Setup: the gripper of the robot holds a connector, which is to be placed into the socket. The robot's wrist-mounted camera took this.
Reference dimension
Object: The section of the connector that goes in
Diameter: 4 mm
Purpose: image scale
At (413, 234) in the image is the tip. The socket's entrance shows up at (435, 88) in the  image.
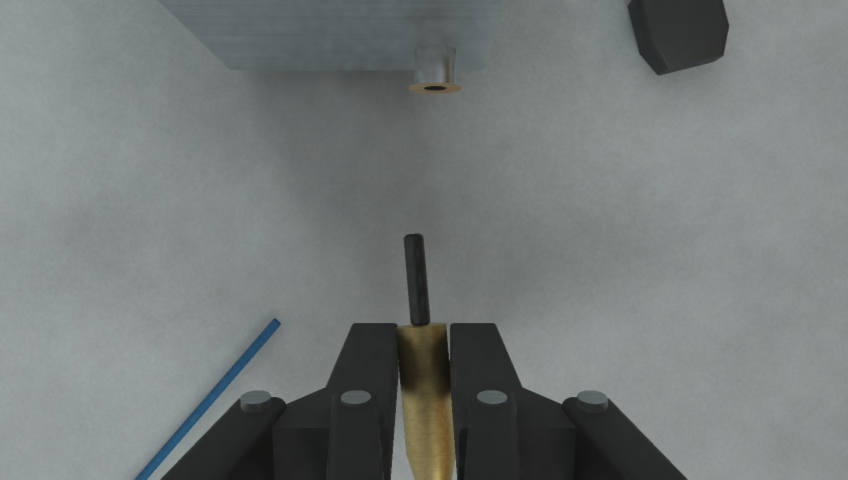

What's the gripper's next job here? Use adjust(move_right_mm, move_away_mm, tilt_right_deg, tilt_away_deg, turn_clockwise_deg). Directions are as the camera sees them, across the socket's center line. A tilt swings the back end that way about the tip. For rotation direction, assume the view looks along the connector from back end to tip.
adjust(4.3, 0.5, -5, 0, 0)
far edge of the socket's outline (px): (435, 90)
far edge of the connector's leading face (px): (413, 234)
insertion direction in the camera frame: [0.00, -1.00, 0.02]
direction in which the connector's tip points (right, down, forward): [-0.08, -1.00, 0.03]
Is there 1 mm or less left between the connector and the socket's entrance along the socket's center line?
no
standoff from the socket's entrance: 29.0 mm
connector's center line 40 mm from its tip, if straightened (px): (413, 438)
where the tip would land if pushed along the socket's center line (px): (413, 87)
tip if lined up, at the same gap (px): (435, 234)
